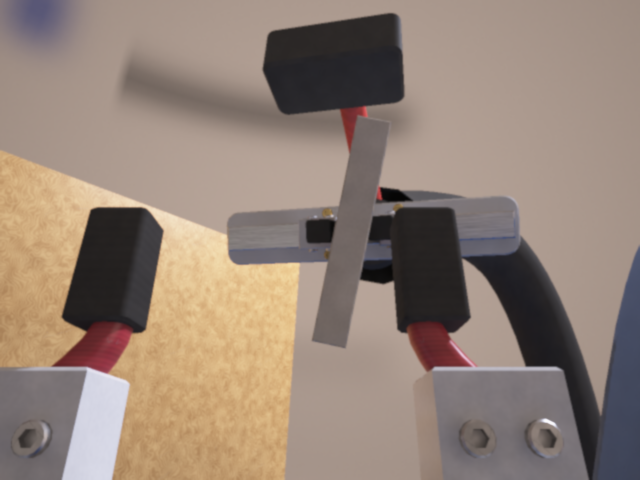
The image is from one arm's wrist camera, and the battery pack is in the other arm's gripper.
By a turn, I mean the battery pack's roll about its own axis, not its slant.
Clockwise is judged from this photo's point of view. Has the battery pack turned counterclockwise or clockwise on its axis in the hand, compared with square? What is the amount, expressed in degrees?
clockwise, 14 degrees

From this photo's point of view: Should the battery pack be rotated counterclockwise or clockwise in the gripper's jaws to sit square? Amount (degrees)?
counterclockwise, 14 degrees

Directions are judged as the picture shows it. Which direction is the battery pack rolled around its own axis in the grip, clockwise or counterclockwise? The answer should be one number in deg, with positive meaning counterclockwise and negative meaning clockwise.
-14

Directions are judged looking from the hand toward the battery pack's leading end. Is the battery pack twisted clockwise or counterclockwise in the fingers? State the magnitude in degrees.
counterclockwise, 14 degrees

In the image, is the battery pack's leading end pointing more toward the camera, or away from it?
toward
